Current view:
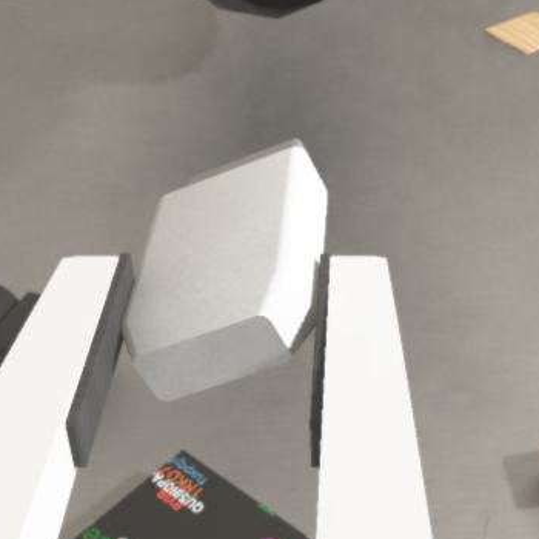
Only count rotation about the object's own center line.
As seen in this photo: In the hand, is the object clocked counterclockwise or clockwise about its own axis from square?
Counterclockwise

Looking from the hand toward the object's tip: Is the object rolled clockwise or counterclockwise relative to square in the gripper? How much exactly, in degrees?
Counterclockwise, 23.4°

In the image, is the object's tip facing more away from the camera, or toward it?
Away

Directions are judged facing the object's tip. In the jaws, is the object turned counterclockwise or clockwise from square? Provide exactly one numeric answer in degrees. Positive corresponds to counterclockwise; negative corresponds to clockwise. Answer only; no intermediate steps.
-23.4

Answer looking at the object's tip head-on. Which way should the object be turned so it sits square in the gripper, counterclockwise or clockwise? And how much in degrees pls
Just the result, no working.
Counterclockwise, 23.4°
